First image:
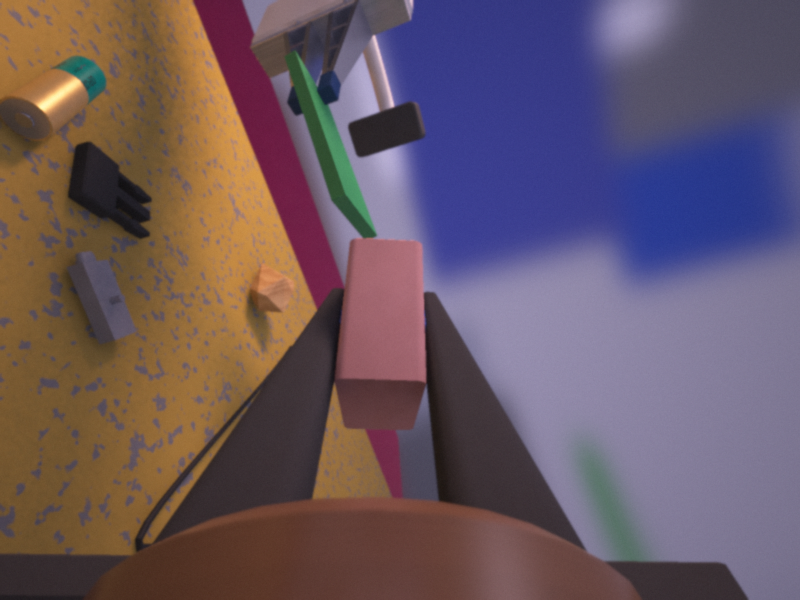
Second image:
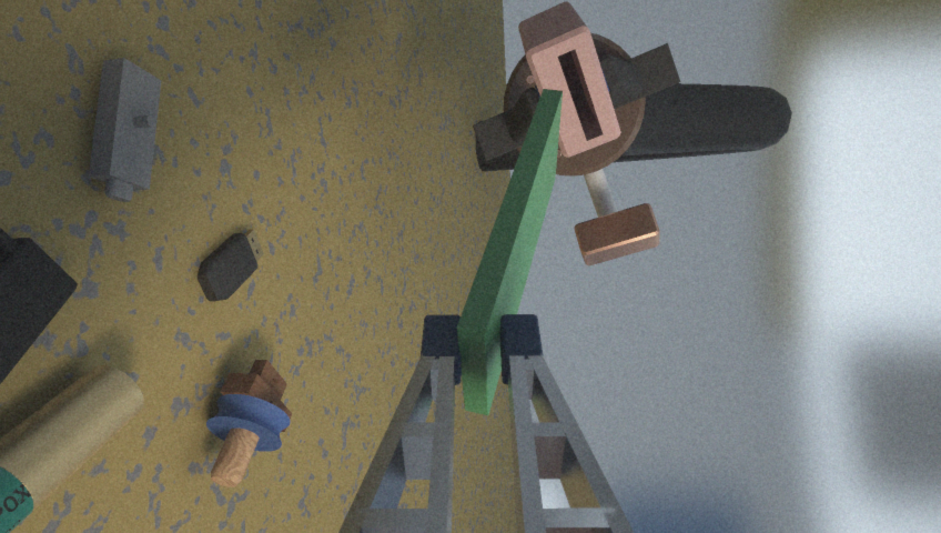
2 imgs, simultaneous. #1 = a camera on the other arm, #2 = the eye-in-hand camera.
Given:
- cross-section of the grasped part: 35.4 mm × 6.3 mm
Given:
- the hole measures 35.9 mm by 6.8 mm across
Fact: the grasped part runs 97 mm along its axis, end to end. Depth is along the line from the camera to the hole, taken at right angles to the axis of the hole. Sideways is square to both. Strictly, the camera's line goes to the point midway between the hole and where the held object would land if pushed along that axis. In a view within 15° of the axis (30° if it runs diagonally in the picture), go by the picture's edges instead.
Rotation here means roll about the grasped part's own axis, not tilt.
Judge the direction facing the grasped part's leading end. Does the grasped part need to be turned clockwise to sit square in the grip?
No
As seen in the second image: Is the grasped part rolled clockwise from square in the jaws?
No
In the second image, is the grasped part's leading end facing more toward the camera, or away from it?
Away
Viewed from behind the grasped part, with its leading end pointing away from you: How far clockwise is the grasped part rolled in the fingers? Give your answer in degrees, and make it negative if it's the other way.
-2
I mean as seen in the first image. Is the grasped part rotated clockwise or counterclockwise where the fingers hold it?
Clockwise
